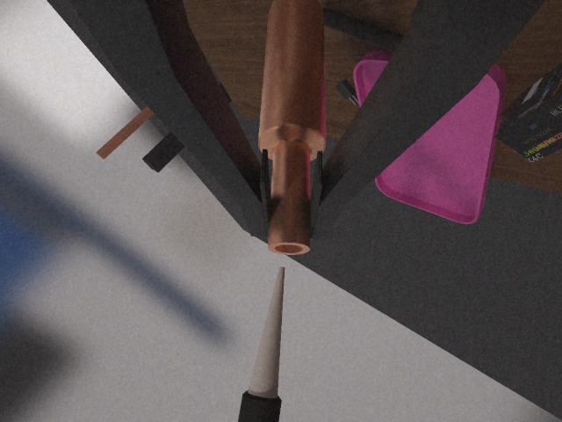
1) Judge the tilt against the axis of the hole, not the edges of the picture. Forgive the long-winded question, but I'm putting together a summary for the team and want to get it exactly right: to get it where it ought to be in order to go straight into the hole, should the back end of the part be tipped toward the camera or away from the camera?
Toward
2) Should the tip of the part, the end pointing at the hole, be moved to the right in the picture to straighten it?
No
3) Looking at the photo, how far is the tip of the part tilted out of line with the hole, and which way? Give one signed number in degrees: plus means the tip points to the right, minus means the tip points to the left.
7°
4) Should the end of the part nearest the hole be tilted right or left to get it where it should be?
left
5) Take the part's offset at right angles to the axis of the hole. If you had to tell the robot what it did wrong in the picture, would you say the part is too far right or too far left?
I'd say it's too far left.
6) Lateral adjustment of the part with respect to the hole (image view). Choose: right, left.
Right
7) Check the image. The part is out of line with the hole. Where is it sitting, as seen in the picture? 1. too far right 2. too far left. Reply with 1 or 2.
2
